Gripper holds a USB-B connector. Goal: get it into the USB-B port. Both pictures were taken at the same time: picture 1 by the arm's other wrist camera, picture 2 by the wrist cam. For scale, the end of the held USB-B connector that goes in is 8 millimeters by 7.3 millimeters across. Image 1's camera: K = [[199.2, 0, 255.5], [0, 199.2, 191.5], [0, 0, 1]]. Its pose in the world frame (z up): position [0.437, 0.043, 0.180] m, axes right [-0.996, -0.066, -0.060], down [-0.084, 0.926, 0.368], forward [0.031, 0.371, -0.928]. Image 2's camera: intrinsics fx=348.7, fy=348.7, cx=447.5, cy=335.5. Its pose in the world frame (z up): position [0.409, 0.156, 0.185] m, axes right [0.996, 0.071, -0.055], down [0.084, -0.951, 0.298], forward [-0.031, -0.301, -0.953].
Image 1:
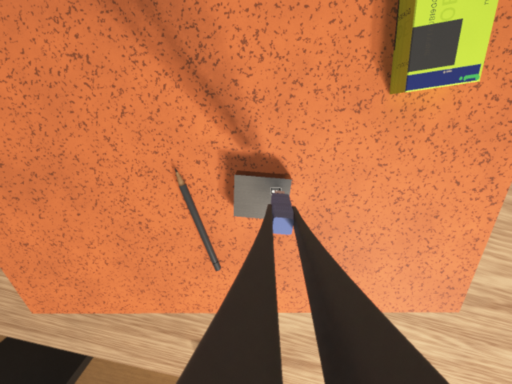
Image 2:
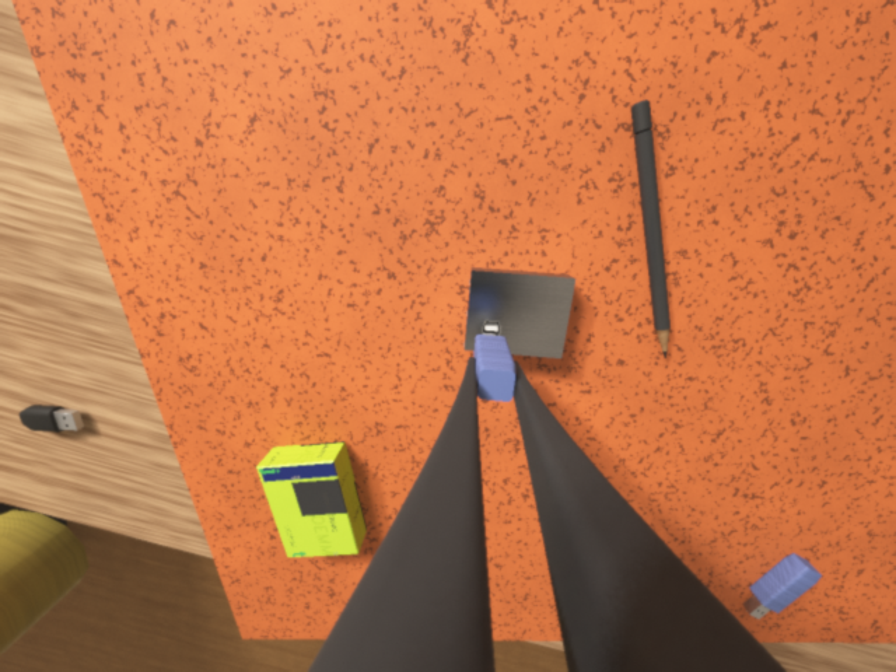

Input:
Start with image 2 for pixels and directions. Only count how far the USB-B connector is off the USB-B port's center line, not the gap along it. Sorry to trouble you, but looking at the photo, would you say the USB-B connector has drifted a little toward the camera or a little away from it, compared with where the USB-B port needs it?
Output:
away

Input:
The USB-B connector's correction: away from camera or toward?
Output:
Toward the camera.

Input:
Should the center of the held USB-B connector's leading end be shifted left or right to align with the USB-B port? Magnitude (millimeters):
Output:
Right, 2.6 mm

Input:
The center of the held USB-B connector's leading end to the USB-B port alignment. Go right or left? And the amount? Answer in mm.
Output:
Right, 2.6 mm

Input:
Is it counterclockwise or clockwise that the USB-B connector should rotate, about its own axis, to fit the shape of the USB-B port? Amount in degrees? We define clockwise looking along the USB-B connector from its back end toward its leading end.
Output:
0 degrees

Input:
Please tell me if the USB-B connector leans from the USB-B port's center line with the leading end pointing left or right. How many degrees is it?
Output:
0 degrees
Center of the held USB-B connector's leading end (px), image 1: [278, 194]
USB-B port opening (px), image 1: [275, 191]
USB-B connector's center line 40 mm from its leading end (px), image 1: [281, 218]
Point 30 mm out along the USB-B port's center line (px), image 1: [277, 206]
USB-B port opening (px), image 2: [491, 328]
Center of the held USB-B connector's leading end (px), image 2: [488, 340]
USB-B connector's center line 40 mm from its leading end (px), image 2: [494, 374]
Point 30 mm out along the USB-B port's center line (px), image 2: [495, 348]
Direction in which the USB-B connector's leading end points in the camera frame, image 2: [0.06, -0.30, 0.95]
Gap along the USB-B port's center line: 12.2 mm
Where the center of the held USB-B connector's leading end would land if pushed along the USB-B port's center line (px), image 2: [486, 333]
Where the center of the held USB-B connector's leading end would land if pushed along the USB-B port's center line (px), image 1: [278, 189]
